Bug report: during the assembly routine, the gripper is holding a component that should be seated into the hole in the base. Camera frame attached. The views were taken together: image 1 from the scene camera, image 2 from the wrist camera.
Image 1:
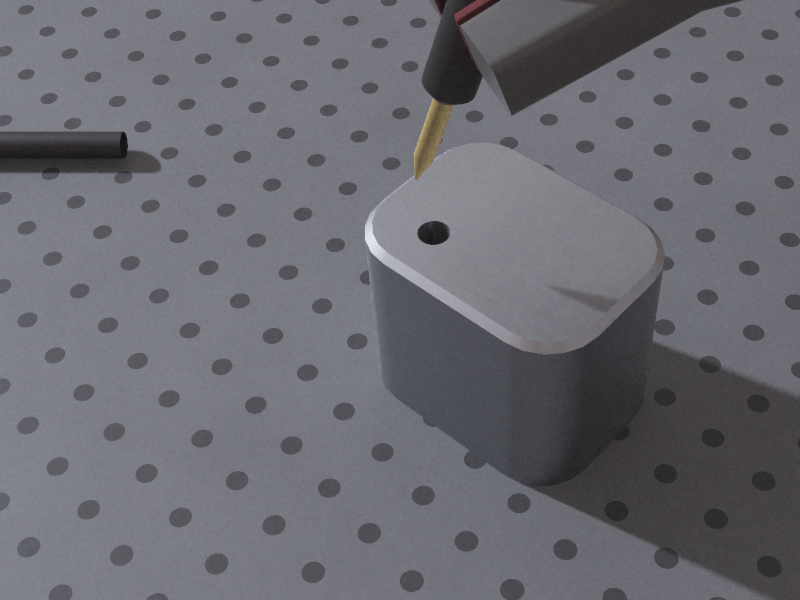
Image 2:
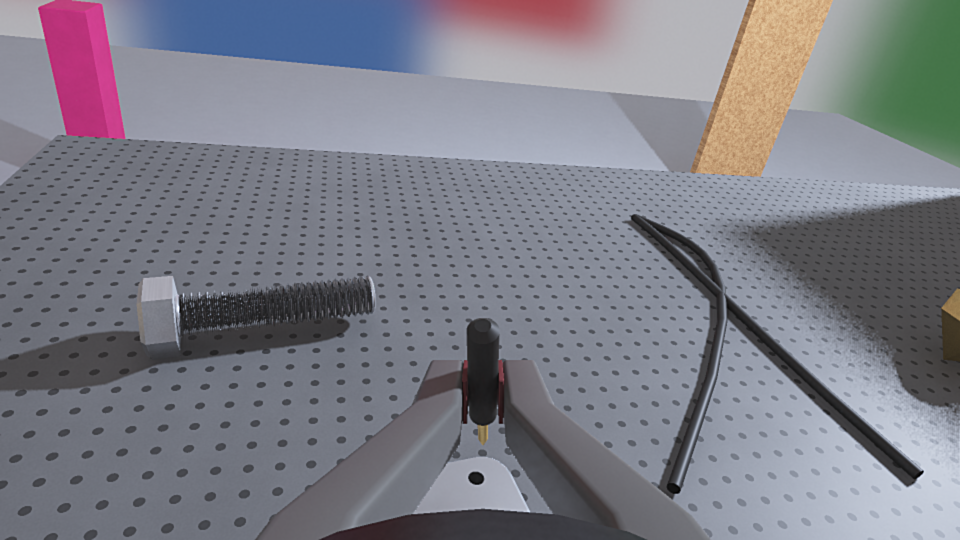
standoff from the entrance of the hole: 12.4 mm
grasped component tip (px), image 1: (416, 178)
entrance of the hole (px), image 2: (476, 478)
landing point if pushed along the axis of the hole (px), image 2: (477, 472)
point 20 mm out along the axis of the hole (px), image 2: (485, 433)
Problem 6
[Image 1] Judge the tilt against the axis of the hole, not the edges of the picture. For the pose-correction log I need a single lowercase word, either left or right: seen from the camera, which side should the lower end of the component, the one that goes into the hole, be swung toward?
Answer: right
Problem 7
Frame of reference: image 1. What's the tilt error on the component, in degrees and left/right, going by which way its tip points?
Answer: 17° left
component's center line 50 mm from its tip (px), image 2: (482, 346)
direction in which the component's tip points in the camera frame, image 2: [0.00, 0.70, 0.72]
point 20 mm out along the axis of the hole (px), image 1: (428, 137)
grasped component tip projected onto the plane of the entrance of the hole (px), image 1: (419, 236)
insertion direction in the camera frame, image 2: [-0.14, 0.85, 0.51]
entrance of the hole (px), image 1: (433, 232)
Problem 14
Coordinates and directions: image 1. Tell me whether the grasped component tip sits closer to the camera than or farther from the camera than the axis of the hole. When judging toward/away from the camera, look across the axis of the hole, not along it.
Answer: closer
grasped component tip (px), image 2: (482, 444)
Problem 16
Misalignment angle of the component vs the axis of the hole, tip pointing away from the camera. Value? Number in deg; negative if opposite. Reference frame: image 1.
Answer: +1
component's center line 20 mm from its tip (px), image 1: (451, 77)
